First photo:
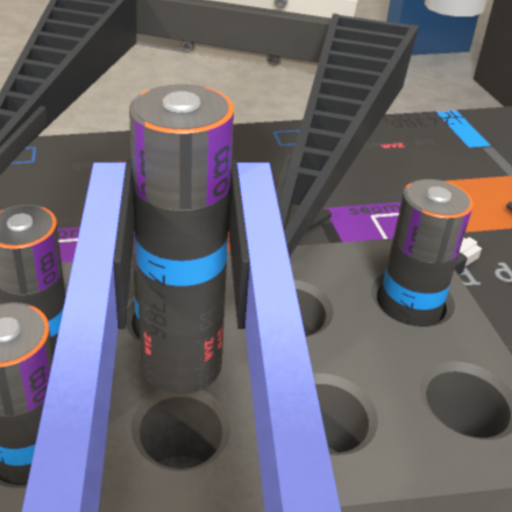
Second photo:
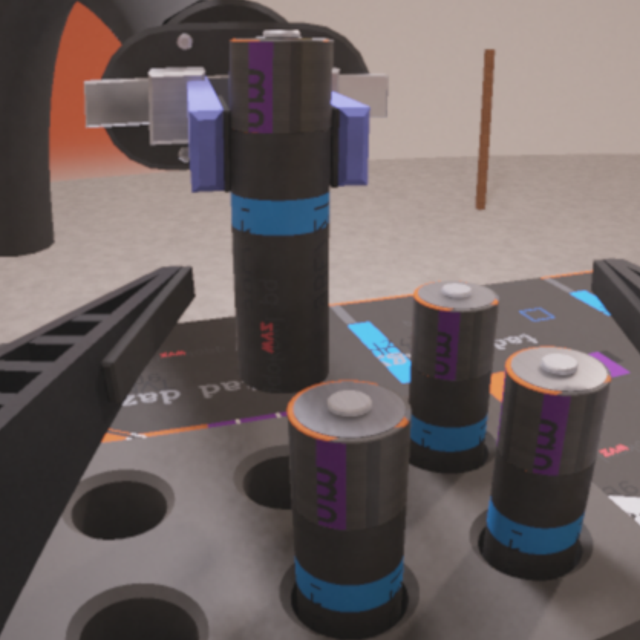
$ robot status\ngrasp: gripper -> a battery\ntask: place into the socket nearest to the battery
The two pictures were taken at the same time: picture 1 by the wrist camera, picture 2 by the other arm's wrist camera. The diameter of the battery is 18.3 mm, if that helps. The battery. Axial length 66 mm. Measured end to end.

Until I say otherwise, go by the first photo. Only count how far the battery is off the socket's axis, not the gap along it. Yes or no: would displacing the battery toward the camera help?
No
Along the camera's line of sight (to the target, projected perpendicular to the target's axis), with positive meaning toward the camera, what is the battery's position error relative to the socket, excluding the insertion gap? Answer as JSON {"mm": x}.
{"mm": 1}
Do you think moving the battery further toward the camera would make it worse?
Yes
